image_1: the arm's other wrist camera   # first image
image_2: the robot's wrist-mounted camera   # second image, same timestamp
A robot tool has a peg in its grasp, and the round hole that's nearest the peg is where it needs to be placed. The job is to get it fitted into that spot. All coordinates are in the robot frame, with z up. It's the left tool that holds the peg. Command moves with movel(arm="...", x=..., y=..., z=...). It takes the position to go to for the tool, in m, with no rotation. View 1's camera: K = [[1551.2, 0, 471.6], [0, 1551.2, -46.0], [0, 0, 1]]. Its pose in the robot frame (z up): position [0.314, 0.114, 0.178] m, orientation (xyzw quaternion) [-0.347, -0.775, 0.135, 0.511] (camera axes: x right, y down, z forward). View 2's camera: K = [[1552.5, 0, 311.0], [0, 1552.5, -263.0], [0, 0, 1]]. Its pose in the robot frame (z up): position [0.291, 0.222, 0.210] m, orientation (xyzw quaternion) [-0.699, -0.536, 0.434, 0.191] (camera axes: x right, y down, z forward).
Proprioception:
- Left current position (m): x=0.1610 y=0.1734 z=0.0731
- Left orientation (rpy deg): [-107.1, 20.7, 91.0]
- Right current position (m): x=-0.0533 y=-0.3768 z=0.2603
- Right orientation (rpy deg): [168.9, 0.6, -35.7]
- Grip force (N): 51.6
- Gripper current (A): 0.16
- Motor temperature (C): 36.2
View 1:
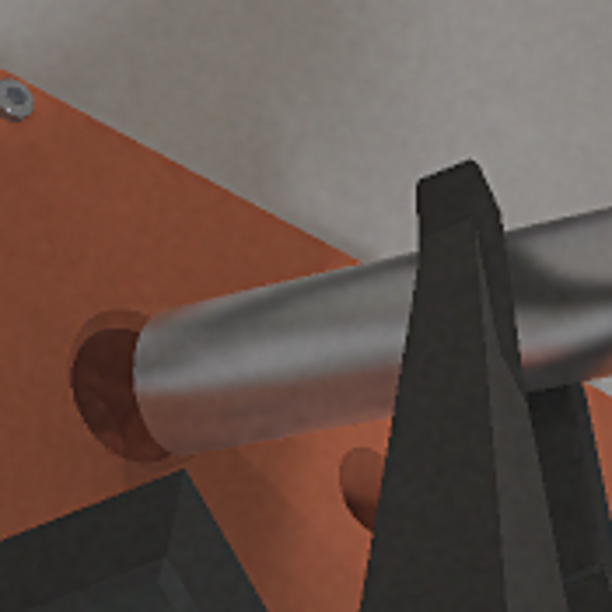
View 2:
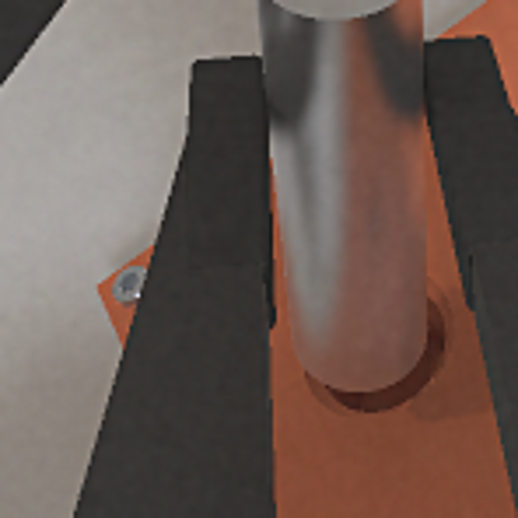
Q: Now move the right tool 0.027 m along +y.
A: movel(arm="right", x=-0.0533, y=-0.3498, z=0.2603)
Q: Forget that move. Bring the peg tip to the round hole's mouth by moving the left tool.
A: movel(arm="left", x=0.1567, y=0.1724, z=0.0631)
